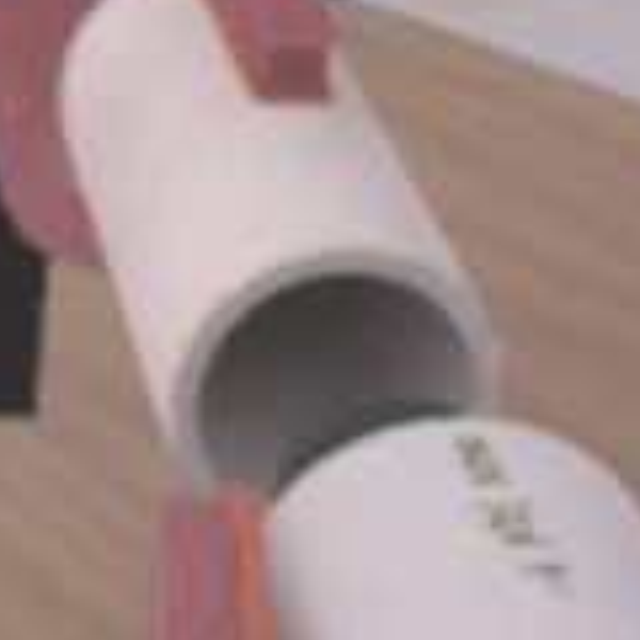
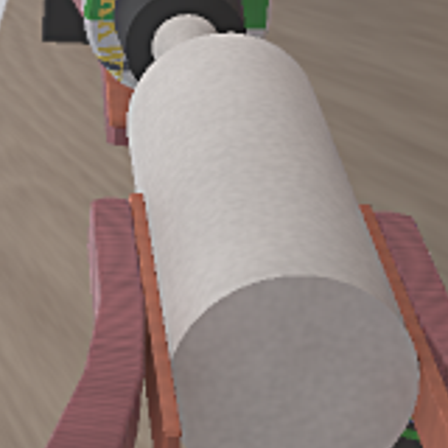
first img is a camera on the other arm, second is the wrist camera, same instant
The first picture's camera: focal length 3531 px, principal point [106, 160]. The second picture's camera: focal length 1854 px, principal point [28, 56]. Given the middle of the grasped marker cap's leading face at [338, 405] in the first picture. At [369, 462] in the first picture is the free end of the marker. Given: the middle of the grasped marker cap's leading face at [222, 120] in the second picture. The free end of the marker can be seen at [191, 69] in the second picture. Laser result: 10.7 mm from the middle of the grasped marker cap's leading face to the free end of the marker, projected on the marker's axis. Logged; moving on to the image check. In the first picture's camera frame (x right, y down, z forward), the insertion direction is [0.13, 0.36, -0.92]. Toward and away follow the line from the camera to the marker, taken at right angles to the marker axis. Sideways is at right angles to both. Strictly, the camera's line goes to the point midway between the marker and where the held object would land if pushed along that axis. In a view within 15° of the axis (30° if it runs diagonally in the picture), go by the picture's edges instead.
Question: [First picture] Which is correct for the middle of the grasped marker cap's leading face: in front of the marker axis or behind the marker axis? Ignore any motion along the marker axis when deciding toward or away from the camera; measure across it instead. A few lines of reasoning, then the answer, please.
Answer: The first picture: leading end at [338, 405], marker at [369, 462]
The second picture: leading end at [222, 120], marker at [191, 69]
Let g be the gap along the axis, d the offset away from the first picture's camera, and s the offset to the right in the first picture
s ≈ -0.3 mm
In the first picture it looks 3.4 mm out along the axis: 0.48 g - 0.88 d = 3.4
In the second picture it looks 5.4 mm out along the axis: 0.39 g + 0.67 d + 0.63 s = 5.4
Solving: g = 10.8 mm, d = 2.0 mm
Answer: behind
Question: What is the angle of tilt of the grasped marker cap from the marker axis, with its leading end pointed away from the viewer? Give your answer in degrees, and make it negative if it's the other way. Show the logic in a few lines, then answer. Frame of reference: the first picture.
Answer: Leading end at [338, 405]
30 mm back along its center line: [242, 189]
If it were straight, that would be at [241, 190]
The difference has a component of 0.1 px toward the viewer
At about 15.34 px/mm, that's 0.1 / 15.34 = 0.0 mm
Its tail end leans asin(0.0 / 30) = 0° that way
Answer: 0
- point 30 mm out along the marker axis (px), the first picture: [263, 228]
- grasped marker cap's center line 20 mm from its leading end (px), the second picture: [247, 216]
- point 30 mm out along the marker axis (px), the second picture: [225, 204]
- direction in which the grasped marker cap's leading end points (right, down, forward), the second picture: [-0.01, -0.37, 0.93]
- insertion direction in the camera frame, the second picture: [-0.01, -0.37, 0.93]
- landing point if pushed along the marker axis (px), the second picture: [210, 77]
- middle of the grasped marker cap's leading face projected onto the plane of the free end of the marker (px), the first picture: [379, 497]
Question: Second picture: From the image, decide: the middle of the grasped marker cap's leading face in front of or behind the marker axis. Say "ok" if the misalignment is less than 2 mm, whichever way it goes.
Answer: ok
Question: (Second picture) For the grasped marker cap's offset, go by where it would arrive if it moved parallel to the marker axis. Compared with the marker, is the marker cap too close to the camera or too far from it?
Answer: Too far
